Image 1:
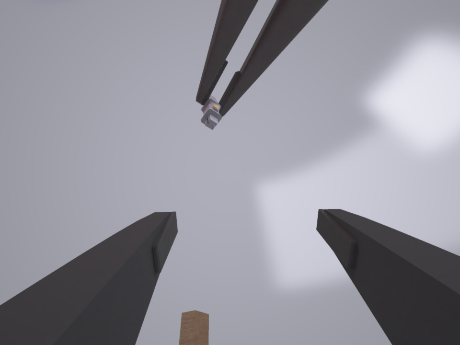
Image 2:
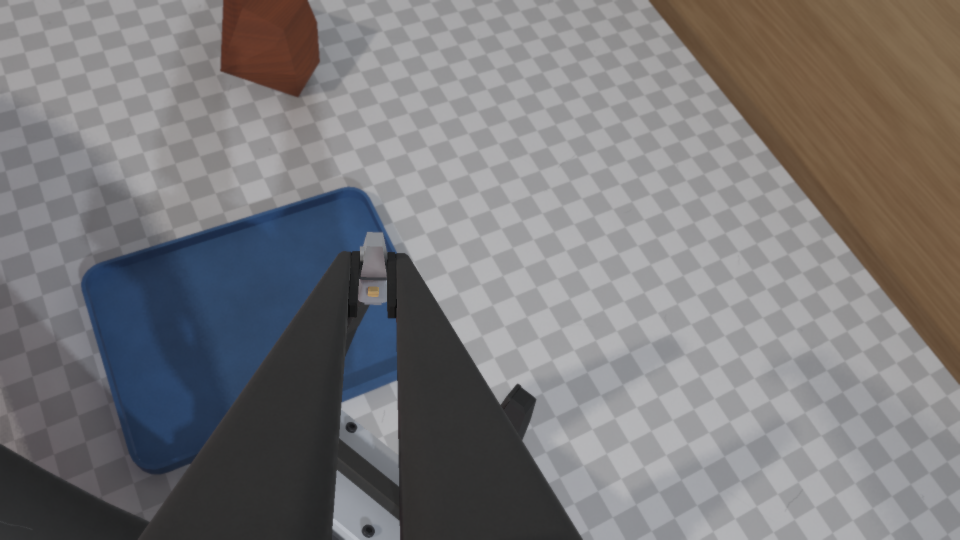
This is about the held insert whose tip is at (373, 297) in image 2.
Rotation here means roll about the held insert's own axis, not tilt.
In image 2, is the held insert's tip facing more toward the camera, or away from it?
away
